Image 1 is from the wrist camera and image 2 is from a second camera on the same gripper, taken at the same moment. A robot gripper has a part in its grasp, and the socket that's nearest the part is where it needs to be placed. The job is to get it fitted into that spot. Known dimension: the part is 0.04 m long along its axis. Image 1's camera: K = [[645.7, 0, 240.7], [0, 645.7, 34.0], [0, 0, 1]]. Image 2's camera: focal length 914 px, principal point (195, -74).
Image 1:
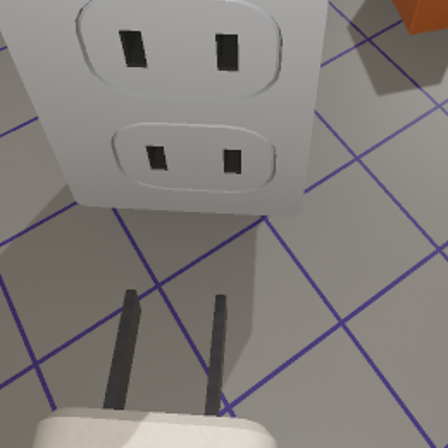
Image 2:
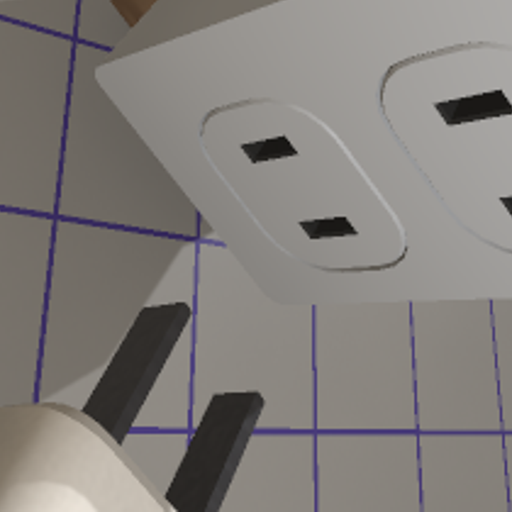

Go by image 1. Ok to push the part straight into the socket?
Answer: Not yet. Swing the part's tail end 5 deg away from the viewer, pivoting on its tip. Then slide it straight in.

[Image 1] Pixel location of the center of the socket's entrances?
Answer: (194, 160)

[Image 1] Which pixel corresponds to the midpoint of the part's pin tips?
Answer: (177, 300)

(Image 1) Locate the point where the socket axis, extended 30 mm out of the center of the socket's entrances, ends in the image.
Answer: (170, 352)

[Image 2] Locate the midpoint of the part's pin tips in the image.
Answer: (204, 351)

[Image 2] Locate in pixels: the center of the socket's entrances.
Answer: (298, 189)

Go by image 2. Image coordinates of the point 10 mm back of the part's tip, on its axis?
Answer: (159, 440)

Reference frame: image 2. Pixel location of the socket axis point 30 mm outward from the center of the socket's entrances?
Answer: (169, 411)

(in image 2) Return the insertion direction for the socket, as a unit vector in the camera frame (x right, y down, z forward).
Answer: [0.50, -0.52, 0.69]

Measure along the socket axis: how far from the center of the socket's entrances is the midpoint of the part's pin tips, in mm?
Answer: 23.0 mm

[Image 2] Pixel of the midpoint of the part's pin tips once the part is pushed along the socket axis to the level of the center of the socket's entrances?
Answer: (298, 190)

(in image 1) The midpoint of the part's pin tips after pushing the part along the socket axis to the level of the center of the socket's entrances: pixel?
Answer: (195, 160)
